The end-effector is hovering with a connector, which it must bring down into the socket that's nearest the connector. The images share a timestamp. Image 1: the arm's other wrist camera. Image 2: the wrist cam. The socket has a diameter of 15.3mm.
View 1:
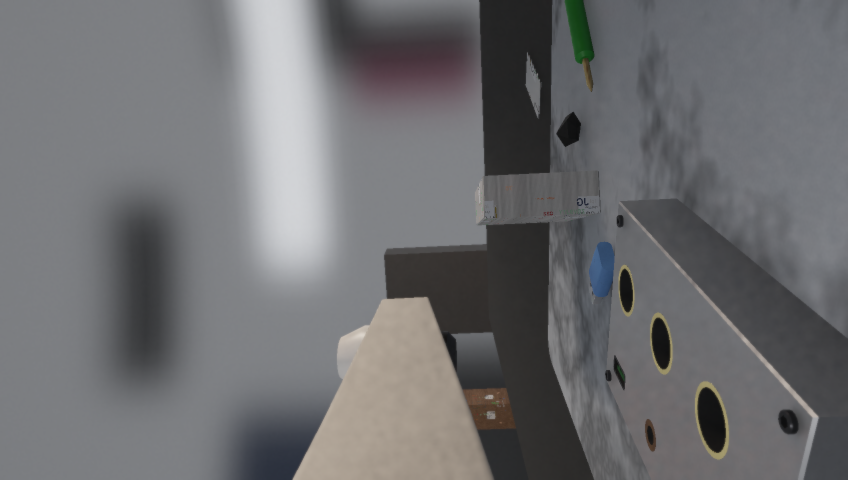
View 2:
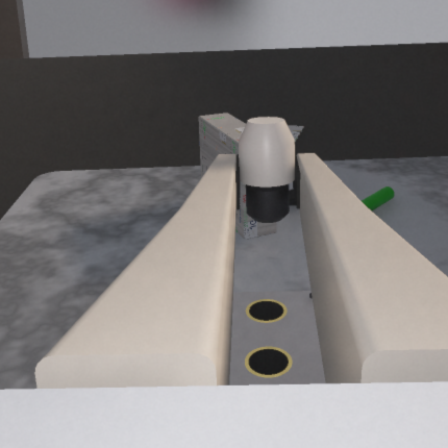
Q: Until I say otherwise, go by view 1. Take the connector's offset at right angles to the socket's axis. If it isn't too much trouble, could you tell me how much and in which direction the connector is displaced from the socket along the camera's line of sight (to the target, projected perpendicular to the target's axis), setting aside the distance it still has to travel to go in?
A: 2.8 mm toward the camera
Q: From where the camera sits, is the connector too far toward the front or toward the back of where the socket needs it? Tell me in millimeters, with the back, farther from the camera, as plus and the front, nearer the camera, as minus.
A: -2.8 mm
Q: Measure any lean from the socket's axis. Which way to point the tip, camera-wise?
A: Away from the camera.
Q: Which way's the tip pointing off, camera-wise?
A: Toward the camera.
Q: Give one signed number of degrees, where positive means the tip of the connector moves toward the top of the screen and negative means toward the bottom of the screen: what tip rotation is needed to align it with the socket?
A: 2
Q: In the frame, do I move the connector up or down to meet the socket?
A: up
